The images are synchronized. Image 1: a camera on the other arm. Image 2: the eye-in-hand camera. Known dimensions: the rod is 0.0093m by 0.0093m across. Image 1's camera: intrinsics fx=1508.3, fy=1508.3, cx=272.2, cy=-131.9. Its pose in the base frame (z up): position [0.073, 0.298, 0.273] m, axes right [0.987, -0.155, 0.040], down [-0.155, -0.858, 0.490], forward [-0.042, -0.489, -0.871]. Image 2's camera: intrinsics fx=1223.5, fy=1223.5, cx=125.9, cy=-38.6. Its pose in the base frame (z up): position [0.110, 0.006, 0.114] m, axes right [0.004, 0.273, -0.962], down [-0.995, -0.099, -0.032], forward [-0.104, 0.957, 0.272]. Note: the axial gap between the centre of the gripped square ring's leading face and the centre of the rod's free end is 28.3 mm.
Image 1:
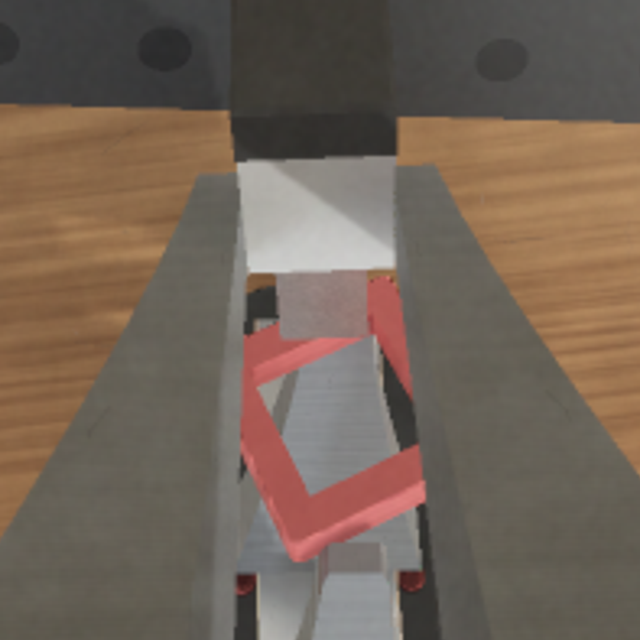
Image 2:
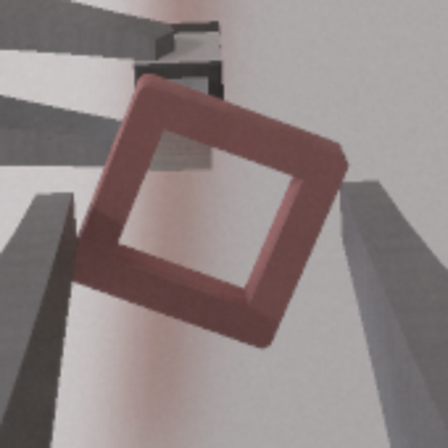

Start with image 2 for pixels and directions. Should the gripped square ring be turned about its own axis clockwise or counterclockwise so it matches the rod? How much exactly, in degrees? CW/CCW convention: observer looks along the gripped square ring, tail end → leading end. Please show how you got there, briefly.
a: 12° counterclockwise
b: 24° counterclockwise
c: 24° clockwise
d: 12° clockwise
Across its leading end, its midline runs from (104, 166) to (304, 238)
Matched to the rod, that would run from (97, 207) to (311, 197)
So it's rolled about 24° clockwise
Answer: b

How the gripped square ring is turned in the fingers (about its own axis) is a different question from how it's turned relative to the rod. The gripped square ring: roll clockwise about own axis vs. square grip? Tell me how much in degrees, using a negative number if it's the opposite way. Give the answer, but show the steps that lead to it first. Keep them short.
Across its leading end, its midline runs from (104, 166) to (304, 238)
Square in the fingers, that would run from (97, 207) to (311, 197)
So it's rolled about 24° clockwise
Answer: 24

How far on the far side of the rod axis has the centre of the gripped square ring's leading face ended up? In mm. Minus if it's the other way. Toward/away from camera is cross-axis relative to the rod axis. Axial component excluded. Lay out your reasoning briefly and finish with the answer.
Image 2: leading end at (204, 202), rod at (179, 140)
Image 1: leading end at (343, 400), rod at (322, 299)
Let g be the gap along the axis, d the offset away from image 2's camera, and s the offset to the right in image 2
s ≈ 3.2 mm
In image 2 it looks 7.5 mm out along the axis: 0.34 g + 0.94 d - 0.02 s = 7.5
In image 1 it looks 12.0 mm out along the axis: 0.52 g + 0.03 d - 0.85 s = 12.0
Solving: g = 28.4 mm, d = -2.2 mm
Answer: -2.2

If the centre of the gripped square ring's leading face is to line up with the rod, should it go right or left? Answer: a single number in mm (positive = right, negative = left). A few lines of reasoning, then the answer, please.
Leading end at (204, 202), rod at (179, 140)
Gap along the axis ≈ 28.3 mm
Pushed straight on, it lands at (201, 127)
Its miss has a component of 21.8 px right
Scale that way ≈ 6.82 px/mm
Offset = 21.8 / 6.82 = 3.2 mm
Answer: -3.2
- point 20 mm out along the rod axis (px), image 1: (326, 391)
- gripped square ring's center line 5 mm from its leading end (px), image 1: (343, 419)
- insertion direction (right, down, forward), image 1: [-0.05, -0.73, -0.68]
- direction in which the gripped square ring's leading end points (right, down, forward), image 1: [-0.05, -0.72, -0.70]
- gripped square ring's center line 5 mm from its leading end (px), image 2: (206, 219)
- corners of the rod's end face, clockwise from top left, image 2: (146, 112), (209, 109), (212, 169), (149, 171)
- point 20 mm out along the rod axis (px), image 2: (179, 193)
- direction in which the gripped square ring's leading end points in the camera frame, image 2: [0.02, -0.20, 0.98]
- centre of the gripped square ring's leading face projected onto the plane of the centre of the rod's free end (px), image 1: (339, 272)

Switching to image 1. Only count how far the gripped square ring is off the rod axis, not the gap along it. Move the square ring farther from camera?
No

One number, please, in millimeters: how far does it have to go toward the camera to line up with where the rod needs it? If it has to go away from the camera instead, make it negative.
+3.3 mm
